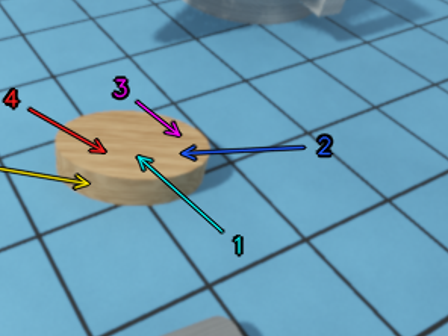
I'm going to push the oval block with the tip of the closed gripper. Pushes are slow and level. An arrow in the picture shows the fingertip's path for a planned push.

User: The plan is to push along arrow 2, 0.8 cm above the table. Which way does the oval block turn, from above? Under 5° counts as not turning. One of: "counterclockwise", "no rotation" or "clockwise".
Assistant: no rotation
